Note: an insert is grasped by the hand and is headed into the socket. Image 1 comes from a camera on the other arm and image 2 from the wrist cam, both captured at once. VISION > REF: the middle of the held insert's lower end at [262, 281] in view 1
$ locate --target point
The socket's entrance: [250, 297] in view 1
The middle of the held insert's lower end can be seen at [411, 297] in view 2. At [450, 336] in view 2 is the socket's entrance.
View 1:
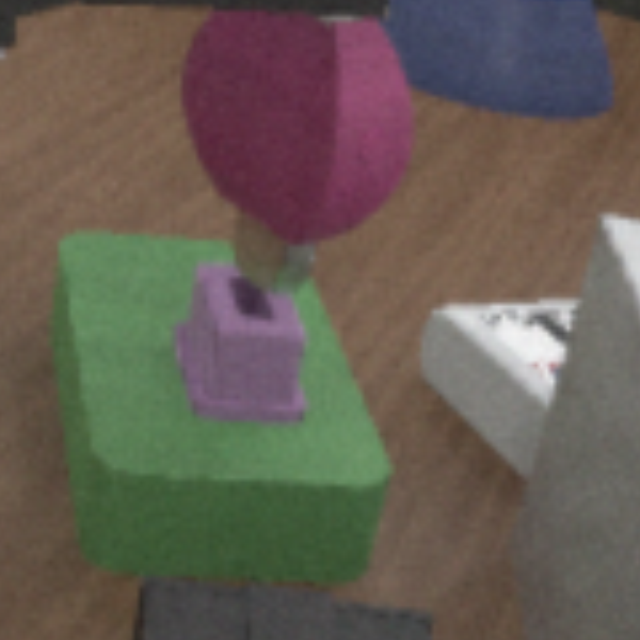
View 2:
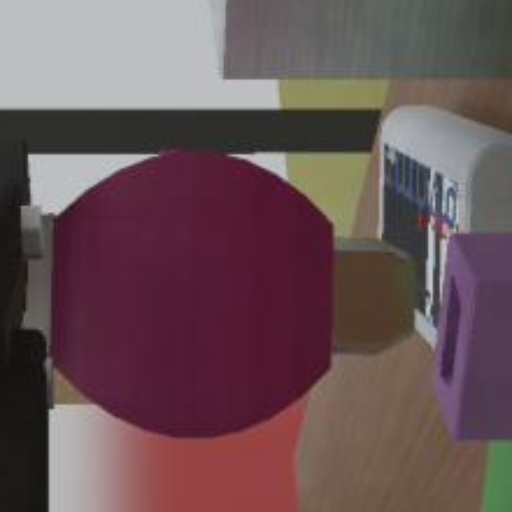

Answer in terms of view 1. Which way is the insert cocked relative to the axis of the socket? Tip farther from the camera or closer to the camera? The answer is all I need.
Farther
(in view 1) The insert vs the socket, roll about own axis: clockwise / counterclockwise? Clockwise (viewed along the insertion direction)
Counterclockwise
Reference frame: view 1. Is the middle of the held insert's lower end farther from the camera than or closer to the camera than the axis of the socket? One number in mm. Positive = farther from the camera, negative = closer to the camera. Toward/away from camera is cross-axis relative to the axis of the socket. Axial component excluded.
-5.8
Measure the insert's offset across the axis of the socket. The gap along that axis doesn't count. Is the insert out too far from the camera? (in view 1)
No
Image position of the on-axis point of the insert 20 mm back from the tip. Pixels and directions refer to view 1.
[284, 163]
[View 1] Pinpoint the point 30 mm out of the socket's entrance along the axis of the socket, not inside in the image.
[280, 120]
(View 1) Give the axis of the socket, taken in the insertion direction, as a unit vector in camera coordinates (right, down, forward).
[-0.10, 0.79, 0.61]
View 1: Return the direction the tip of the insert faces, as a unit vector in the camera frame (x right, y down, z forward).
[-0.10, 0.77, 0.64]
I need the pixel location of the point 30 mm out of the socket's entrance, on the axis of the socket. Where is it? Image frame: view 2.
[224, 339]
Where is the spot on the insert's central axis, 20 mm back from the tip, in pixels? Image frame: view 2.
[258, 294]
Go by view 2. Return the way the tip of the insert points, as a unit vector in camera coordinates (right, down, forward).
[1.00, 0.03, 0.09]
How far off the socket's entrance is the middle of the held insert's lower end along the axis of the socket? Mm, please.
5.8 mm
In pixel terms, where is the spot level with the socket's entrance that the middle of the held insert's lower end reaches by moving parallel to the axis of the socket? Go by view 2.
[455, 296]
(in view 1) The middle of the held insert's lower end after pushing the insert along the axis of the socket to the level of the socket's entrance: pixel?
[257, 314]
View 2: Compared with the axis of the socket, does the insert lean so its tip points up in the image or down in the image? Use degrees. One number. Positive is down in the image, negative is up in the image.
1.9
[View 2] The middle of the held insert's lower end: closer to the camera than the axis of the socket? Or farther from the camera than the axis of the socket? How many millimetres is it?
3.0 mm closer
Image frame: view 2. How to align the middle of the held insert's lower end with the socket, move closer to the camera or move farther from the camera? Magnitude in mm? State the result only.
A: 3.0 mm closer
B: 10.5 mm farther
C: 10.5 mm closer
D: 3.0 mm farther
D
